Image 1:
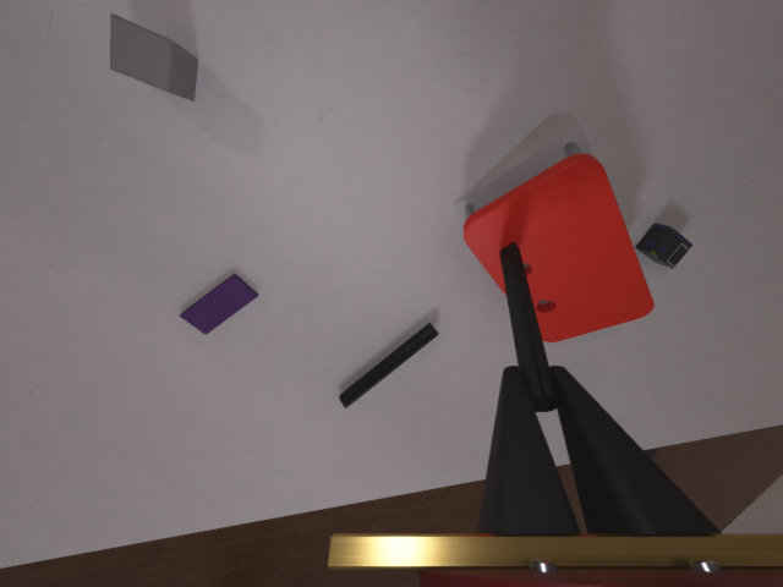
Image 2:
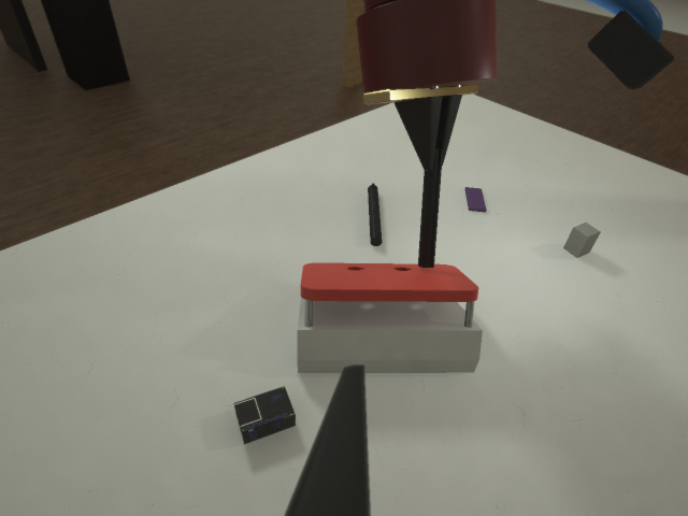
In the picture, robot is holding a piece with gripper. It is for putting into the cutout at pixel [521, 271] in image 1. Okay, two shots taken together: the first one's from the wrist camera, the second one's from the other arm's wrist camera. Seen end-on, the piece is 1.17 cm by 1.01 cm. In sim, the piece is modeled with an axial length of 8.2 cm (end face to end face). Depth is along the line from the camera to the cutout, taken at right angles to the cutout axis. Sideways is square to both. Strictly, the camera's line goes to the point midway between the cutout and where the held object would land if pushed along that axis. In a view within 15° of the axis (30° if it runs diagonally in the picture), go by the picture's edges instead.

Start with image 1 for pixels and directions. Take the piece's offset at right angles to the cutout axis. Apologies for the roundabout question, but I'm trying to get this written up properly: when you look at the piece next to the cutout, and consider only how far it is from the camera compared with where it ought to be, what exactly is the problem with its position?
It's too close to the camera

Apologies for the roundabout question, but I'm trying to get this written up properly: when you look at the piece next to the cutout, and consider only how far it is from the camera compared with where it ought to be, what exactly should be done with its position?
Move it farther from the camera

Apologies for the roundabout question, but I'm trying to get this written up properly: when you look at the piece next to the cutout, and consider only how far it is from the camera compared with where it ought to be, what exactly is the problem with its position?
It's too close to the camera

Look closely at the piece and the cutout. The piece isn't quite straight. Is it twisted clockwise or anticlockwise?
clockwise

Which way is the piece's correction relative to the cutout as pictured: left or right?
Right

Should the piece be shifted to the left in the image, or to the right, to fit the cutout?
It should be shifted to the right.

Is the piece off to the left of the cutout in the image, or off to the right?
It's off to the left.
